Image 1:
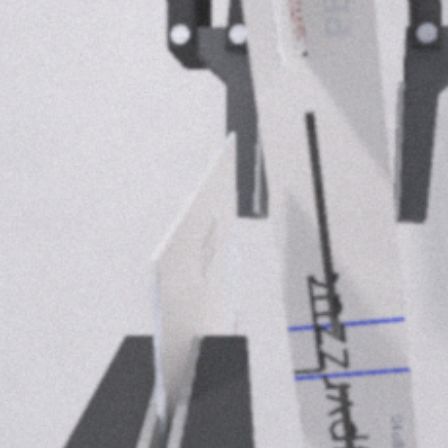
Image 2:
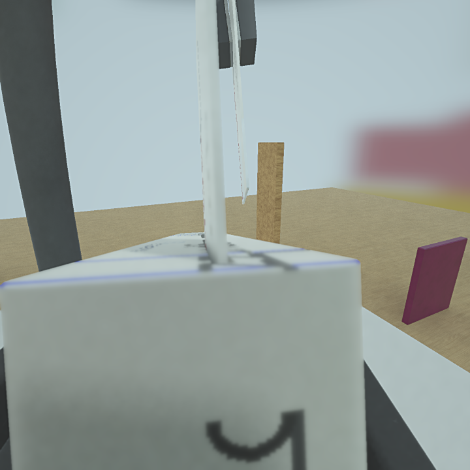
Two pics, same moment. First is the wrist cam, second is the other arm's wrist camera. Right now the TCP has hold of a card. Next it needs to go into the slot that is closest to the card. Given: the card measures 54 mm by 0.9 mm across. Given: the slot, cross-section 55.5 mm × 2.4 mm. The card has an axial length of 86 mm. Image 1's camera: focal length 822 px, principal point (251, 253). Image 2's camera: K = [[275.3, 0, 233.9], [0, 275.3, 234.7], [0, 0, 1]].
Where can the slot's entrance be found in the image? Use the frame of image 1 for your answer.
(323, 228)
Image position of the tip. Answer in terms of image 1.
(235, 253)
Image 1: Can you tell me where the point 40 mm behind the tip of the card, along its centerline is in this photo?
(212, 322)
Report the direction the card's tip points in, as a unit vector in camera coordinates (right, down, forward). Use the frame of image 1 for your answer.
[0.08, -0.31, 0.95]
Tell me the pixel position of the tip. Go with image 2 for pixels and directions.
(245, 198)
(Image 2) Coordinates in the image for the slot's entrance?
(203, 235)
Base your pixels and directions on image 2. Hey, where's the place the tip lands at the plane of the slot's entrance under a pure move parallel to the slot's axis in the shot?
(246, 233)
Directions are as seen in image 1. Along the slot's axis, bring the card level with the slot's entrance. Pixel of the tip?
(244, 234)
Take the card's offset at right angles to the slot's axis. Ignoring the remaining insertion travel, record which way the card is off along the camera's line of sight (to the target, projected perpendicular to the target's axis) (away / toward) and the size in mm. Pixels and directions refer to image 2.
Away, 1.2 mm
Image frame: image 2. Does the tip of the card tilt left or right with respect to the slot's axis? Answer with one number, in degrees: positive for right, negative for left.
2
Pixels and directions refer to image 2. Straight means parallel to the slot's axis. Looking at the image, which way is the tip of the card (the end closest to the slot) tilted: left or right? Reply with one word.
right
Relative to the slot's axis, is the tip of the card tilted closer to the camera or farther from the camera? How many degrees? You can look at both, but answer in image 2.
Closer, 1°
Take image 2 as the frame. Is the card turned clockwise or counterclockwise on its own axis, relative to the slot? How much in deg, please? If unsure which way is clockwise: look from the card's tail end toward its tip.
Clockwise, 8°
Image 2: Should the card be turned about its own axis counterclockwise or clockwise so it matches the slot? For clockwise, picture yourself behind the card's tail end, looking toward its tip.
Counterclockwise
